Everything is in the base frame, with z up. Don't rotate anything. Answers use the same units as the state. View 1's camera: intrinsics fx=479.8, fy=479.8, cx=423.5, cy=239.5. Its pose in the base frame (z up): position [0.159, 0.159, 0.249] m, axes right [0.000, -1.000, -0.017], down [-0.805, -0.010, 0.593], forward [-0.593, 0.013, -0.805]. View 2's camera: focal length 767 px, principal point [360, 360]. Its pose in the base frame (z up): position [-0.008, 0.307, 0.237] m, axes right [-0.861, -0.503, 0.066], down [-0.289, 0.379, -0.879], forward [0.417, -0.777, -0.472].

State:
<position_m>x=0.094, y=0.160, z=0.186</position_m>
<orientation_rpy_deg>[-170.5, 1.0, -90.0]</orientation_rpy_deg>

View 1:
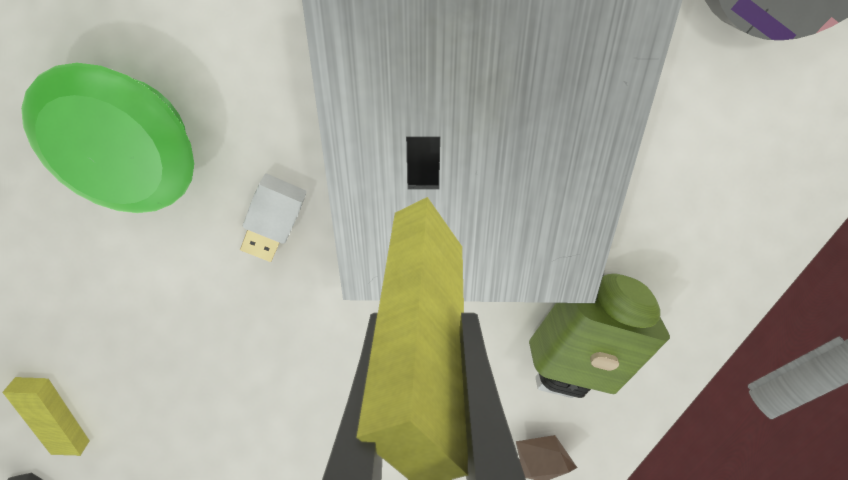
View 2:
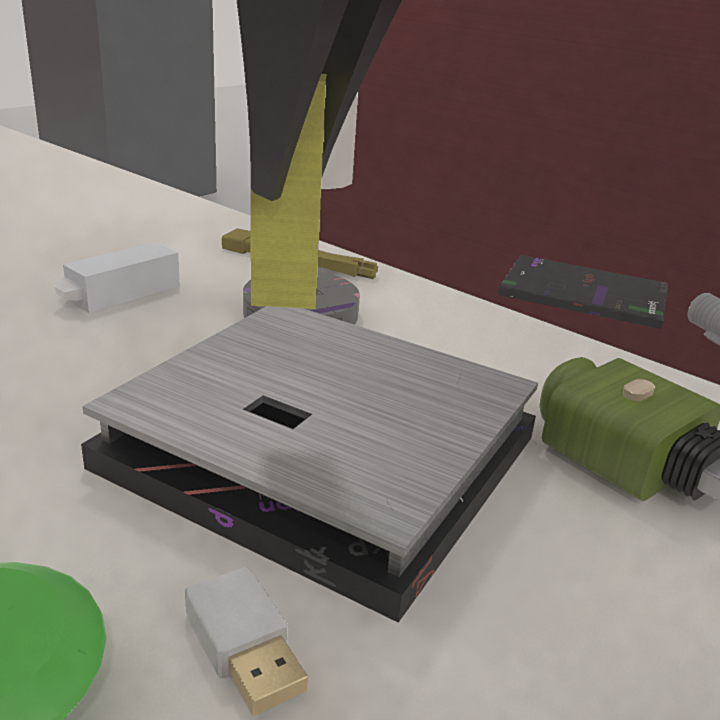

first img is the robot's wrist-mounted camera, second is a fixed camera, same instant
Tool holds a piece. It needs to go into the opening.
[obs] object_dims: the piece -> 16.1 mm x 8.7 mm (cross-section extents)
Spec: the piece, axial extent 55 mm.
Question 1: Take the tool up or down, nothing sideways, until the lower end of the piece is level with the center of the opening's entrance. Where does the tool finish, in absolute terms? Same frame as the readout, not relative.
x=0.094, y=0.160, z=0.153
